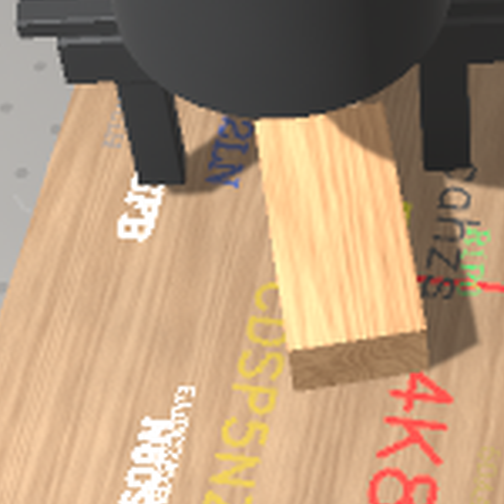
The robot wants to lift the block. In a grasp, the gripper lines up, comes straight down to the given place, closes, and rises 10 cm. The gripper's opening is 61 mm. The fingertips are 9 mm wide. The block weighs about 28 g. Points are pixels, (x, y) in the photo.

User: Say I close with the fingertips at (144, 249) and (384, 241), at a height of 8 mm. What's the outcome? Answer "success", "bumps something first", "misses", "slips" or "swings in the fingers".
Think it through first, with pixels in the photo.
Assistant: Way in: a finger hits the block at (407, 229).
Answer: bumps something first
